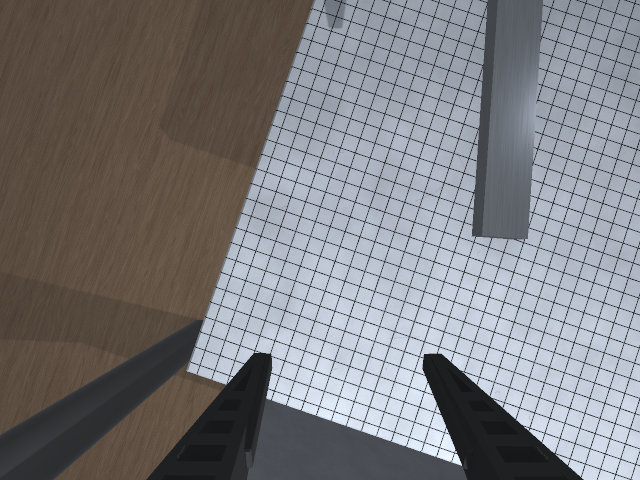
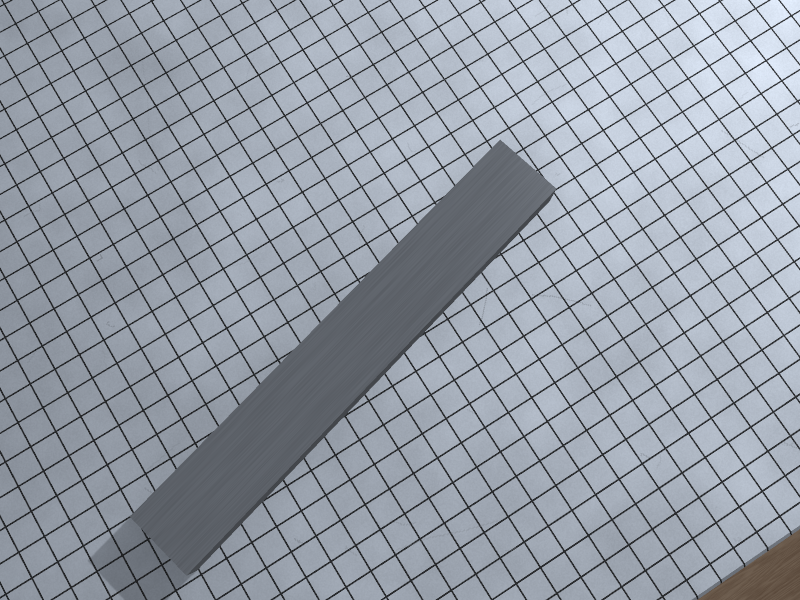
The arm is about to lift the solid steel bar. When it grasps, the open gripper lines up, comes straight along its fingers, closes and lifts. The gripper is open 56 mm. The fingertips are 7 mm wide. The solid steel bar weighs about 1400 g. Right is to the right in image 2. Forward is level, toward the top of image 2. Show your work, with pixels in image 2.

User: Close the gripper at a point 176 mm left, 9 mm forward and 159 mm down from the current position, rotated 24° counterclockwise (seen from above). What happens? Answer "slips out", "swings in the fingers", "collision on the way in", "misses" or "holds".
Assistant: Open fingertips: (400, 232) and (510, 261)
Their height above the table: 10 mm
Way in: clear.
The fingers overlap it by 11 mm from their tips.
Width at the pads: 46 mm
Once gripped, the pads press on it about 30° from head-on.
Weight: about 1400 g
Center of mass: (352, 349)
That's more twist than the pads can resist.
Answer: swings in the fingers
